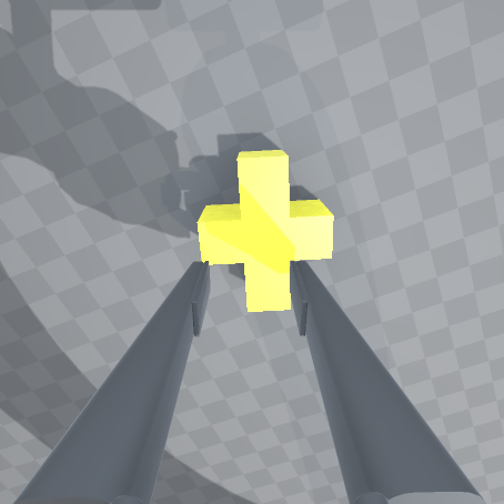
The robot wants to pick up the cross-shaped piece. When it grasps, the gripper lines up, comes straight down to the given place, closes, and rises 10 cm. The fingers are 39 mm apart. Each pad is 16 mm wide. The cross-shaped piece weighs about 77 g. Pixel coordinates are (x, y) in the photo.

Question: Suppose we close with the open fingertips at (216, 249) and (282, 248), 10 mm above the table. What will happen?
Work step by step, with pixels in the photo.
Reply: Way in: a finger hits the cross-shaped piece at (288, 250).
Answer: A finger hits the cross-shaped piece on the way in.
